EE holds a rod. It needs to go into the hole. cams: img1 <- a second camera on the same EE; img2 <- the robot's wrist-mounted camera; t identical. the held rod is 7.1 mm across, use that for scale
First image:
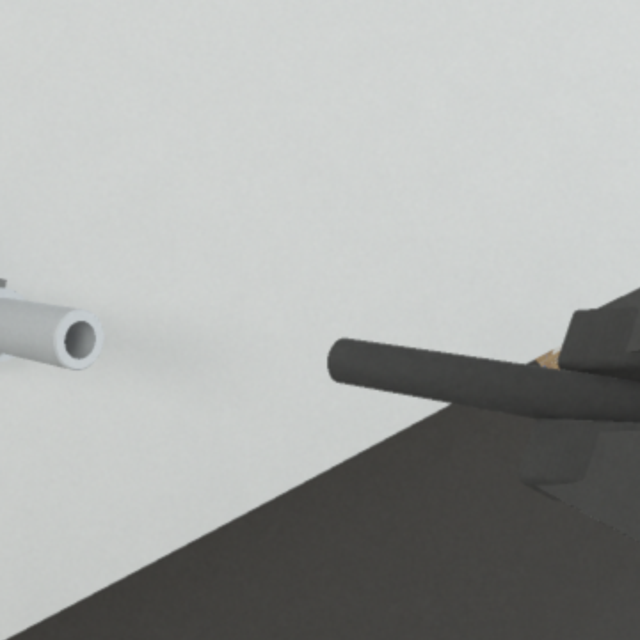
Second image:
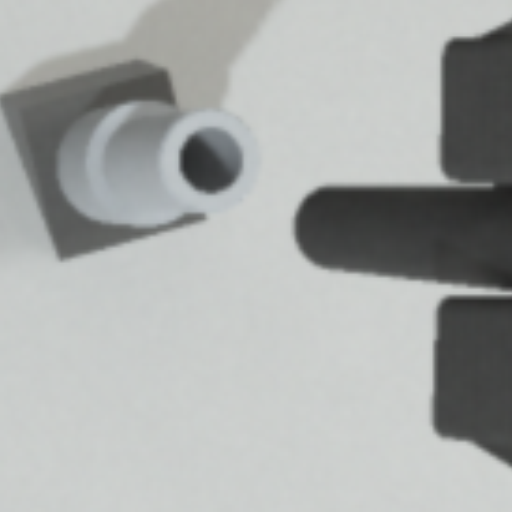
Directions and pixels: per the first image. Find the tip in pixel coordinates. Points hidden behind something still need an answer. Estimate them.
[338, 359]
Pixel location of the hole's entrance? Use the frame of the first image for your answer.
[80, 340]
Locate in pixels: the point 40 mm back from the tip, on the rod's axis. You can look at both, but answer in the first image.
[571, 398]
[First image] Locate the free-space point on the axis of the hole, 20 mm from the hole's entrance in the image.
[144, 352]
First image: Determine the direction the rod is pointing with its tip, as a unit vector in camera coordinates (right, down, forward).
[-0.81, -0.15, 0.57]
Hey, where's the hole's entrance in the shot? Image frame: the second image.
[210, 160]
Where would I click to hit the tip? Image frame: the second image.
[331, 227]
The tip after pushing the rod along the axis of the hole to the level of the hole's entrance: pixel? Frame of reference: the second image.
[163, 216]
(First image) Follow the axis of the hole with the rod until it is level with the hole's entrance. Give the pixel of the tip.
[112, 322]
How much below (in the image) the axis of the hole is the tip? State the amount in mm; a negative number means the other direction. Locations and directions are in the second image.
6
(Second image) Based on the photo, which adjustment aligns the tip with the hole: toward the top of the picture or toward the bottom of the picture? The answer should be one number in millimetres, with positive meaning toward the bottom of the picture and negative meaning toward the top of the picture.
-6
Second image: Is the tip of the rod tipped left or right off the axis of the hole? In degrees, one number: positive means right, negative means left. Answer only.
-1
